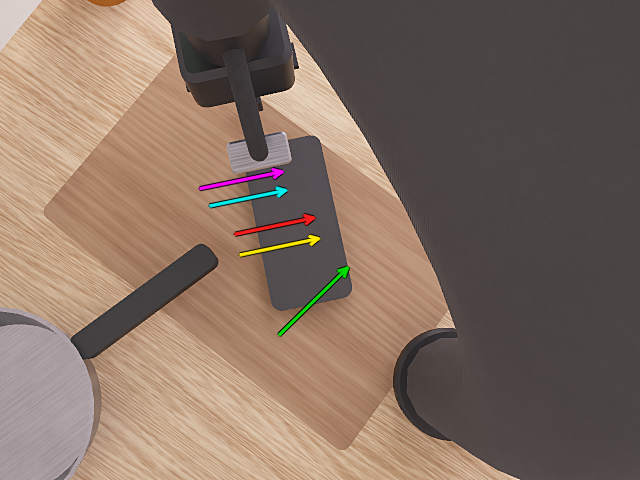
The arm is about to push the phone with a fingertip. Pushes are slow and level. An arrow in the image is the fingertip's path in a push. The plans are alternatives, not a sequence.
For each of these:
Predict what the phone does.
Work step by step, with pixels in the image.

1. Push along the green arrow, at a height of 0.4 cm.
Center of mass: (296, 221)
Path: (279, 334) to (347, 268)
Looking along the push, its line passes 6.0 cm right of the center of mass.
Pushing on the right turns it counterclockwise.
Answer: It slides, and turns counterclockwise by about 20° (seen from above).

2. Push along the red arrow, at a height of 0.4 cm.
Center of mass: (296, 221)
Path: (235, 234) to (313, 217)
The line of the push goes through the center of mass.
That leaves almost no lever to turn it.
Answer: It slides along with almost no turn.
